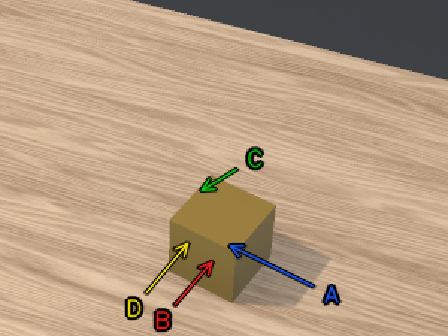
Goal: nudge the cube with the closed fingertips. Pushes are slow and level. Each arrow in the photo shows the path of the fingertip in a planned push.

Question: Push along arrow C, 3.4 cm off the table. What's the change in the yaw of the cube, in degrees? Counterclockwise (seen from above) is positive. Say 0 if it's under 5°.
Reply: 28

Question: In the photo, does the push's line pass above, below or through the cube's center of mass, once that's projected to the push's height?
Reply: Above it

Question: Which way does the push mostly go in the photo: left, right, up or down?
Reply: left

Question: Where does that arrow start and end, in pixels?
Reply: From (236, 169) to (201, 190)
